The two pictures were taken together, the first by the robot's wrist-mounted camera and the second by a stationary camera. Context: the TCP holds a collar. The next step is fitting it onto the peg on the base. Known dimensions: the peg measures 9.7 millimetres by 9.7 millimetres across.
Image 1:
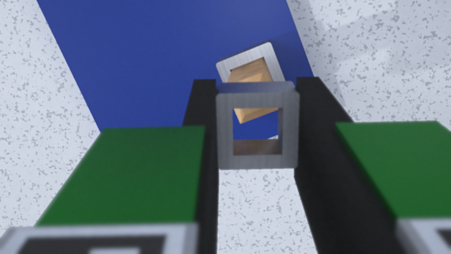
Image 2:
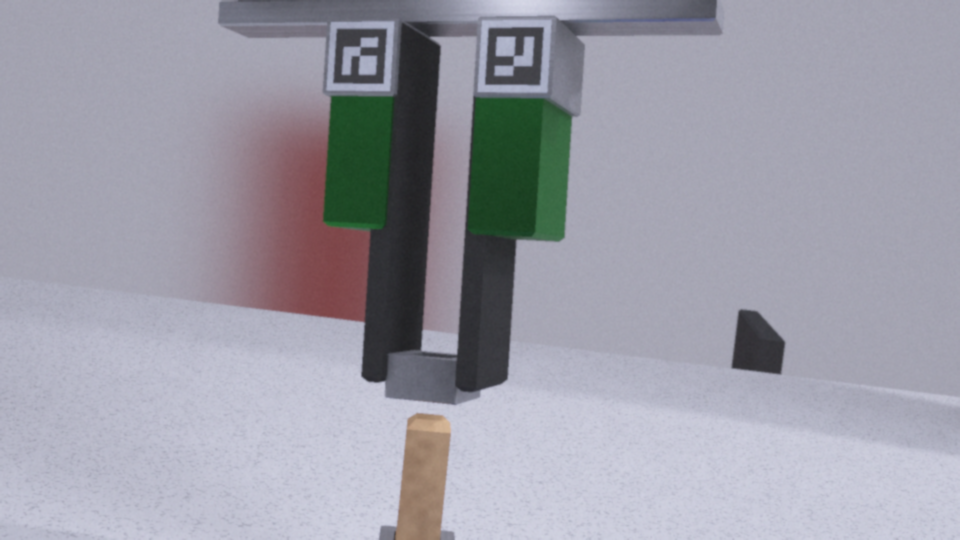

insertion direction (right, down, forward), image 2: [-0.10, 0.99, 0.09]
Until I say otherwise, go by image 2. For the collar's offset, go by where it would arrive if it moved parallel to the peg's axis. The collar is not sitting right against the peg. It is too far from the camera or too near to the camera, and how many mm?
Too far from the camera, by 3.5 mm.
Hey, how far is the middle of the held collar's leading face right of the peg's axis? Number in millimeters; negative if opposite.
0.3
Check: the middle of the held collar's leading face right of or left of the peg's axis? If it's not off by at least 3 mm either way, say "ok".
ok
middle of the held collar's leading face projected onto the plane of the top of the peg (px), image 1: (255,114)
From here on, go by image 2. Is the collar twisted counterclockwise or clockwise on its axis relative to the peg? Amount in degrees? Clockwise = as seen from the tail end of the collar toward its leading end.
clockwise, 21°
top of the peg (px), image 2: (429,416)
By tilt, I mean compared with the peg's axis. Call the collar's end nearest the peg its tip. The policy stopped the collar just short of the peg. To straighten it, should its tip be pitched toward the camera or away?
Its tip should be pitched away from the camera.
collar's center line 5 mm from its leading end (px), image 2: (434,375)
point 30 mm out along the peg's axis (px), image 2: (443,281)
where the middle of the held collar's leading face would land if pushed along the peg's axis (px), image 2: (431,413)
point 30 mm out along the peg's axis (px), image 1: (248,135)
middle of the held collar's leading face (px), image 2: (433,397)
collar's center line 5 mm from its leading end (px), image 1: (256,125)
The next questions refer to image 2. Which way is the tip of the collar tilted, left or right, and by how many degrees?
Right, 2 degrees
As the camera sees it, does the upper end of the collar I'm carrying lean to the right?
No
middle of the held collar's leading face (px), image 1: (255,117)
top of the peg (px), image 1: (251,100)
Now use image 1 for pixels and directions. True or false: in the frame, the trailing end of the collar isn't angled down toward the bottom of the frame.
False
